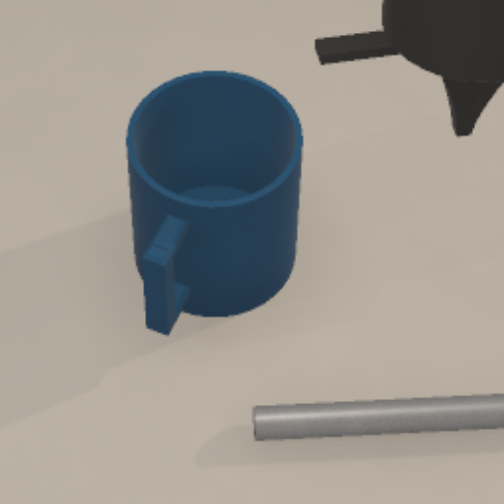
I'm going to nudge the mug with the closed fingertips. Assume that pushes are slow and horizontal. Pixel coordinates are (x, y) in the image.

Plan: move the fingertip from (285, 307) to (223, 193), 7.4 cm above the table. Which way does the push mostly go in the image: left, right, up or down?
up

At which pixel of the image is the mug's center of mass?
(210, 212)

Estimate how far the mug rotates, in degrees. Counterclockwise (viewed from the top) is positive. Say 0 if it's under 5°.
0
